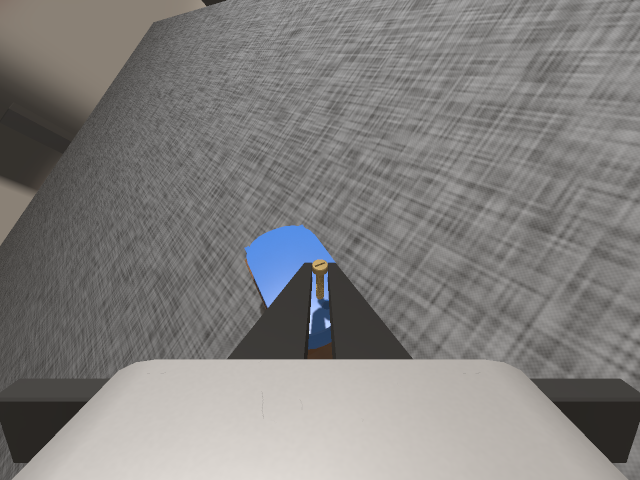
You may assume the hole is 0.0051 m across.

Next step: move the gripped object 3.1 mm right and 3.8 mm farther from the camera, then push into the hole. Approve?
Not yet. That move goes the wrong way. Swing the gripped object's rear end 5° left and 4° closer to the camera, pivoting on its tip. Shift the gripped object 3.1 mm right and 3.8 mm closer to the camera. Then guide it straight in.
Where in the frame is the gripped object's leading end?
(320, 296)
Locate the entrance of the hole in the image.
(327, 304)
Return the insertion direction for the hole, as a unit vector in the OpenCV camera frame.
[0.08, 0.70, 0.71]
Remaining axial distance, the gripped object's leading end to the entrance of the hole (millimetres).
2.3 mm
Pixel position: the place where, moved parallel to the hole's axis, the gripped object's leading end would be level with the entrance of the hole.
(320, 299)
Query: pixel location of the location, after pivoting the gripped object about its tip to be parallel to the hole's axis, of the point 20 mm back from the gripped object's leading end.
(316, 272)
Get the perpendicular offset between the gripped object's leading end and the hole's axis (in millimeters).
5.0 mm
